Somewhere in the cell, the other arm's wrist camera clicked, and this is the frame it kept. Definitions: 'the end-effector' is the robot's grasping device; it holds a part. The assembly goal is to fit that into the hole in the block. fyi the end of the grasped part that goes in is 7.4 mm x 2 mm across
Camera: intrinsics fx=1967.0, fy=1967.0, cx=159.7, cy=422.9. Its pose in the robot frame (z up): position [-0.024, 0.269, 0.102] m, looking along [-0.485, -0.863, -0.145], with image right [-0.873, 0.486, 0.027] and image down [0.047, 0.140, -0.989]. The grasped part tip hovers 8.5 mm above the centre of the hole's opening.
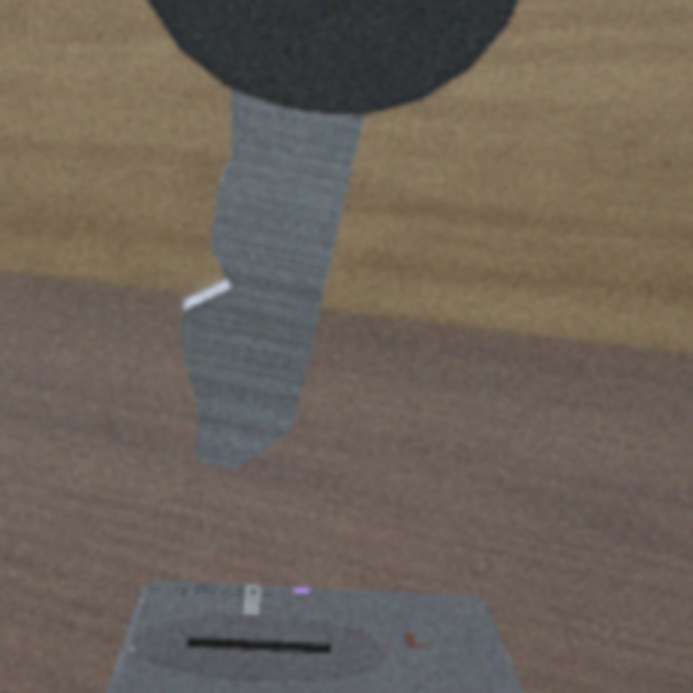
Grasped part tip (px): [217, 458]
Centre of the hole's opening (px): [259, 646]
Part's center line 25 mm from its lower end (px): [312, 18]
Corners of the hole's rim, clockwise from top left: [187, 637], [331, 644], [332, 655], [185, 648]
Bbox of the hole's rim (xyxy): [185, 637, 332, 655]
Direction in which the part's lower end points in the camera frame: [-0.19, 0.92, 0.36]
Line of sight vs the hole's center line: 75°
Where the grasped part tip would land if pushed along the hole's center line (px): [211, 605]
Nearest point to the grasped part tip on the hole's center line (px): [265, 486]
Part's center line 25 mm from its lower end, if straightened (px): [233, 4]

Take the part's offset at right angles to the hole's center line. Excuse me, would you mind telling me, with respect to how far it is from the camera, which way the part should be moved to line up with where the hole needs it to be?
Nearer the camera

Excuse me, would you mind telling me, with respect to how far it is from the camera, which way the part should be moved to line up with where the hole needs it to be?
Nearer the camera

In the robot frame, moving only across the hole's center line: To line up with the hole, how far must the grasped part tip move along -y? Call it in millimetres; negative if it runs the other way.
-8.6

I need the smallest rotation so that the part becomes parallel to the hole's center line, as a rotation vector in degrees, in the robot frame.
[15, 2, 0]

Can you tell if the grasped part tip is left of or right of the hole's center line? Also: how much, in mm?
Left, 2.7 mm

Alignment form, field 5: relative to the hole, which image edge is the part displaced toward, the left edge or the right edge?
Left edge

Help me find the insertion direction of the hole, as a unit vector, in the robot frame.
[0.00, 0.00, -1.00]

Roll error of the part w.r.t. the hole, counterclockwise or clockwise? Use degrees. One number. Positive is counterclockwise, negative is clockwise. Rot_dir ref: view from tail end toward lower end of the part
-1

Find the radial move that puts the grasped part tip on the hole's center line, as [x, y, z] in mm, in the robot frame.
[2.2, 8.6, 0.0]

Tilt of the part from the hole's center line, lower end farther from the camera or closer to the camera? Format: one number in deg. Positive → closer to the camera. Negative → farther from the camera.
-12

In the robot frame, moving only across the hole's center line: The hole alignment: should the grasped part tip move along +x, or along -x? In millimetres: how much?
+x, 2.2 mm
